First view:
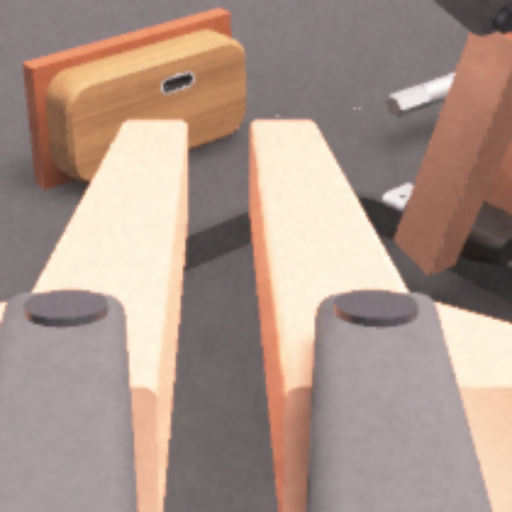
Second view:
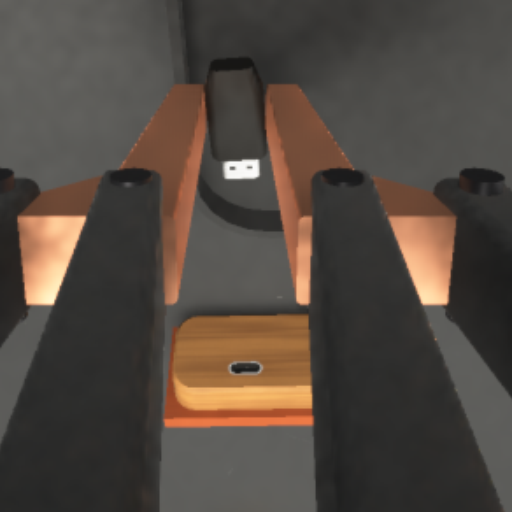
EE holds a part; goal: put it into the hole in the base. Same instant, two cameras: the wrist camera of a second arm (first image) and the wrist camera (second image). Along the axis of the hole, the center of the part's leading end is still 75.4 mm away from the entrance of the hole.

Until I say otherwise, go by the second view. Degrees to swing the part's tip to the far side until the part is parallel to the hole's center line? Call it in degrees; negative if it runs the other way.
0
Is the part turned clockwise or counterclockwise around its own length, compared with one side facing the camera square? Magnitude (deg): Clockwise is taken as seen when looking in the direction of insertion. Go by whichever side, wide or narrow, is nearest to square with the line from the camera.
3 degrees clockwise
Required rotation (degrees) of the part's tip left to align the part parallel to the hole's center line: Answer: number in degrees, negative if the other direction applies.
3
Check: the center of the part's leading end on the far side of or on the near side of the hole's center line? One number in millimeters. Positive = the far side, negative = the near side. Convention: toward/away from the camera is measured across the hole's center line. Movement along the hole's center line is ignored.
-0.4
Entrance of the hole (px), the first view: (177,82)
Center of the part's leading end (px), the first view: (395,193)
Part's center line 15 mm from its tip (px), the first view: (454,220)
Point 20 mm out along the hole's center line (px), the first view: (227,108)
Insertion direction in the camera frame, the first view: [-0.61, -0.36, 0.71]
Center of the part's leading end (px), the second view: (242,175)
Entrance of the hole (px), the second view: (245,368)
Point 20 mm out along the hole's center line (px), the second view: (244,326)
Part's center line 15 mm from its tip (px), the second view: (236,121)
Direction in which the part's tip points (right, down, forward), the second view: [0.08, 0.82, 0.57]
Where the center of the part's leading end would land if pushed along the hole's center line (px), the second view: (247,369)
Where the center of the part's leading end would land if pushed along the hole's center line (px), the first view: (175,82)
